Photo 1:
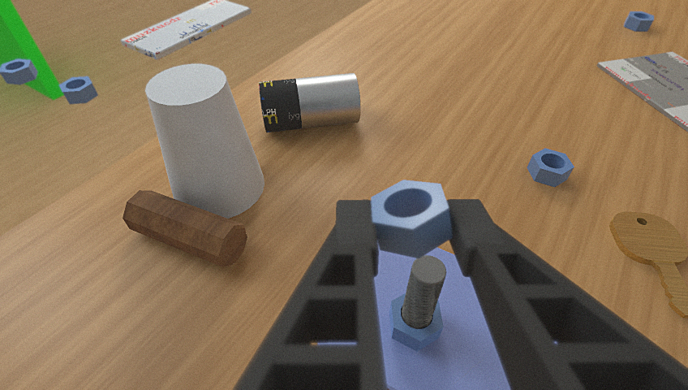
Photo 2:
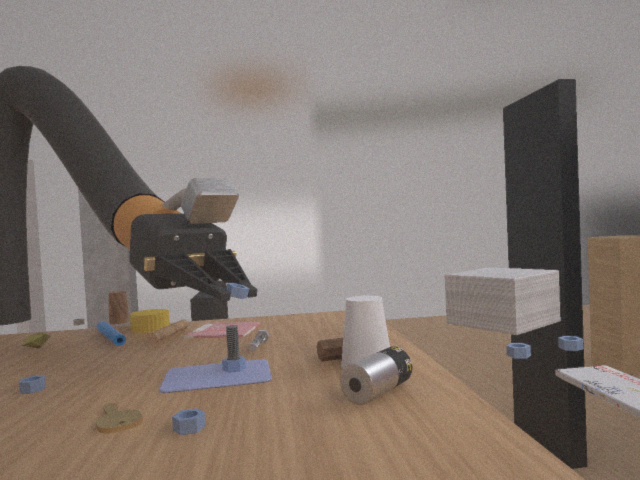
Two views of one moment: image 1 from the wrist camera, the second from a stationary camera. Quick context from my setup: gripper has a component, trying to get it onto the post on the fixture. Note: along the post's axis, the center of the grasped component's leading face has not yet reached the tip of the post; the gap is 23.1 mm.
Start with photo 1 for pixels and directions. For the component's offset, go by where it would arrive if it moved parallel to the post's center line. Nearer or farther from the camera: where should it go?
farther
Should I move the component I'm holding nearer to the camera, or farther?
I should move it farther.
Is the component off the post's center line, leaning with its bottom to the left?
No
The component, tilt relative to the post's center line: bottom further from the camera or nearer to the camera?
Nearer
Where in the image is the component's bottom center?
(413, 231)
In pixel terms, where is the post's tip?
(429, 268)
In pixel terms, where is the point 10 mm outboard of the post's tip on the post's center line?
(435, 247)
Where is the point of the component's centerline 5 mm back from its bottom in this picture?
(410, 214)
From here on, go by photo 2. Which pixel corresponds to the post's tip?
(231, 326)
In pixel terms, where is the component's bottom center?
(235, 295)
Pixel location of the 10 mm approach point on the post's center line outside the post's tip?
(231, 313)
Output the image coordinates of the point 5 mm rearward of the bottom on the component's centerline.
(237, 290)
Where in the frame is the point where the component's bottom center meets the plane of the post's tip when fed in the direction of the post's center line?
(237, 323)
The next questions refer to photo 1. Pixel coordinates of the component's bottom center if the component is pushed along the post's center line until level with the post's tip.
(402, 284)
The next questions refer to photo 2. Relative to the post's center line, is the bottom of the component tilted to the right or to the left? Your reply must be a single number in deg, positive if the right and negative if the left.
-18
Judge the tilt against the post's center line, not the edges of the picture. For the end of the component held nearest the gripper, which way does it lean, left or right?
right
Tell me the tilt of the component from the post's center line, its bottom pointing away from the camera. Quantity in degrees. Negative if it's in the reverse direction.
4
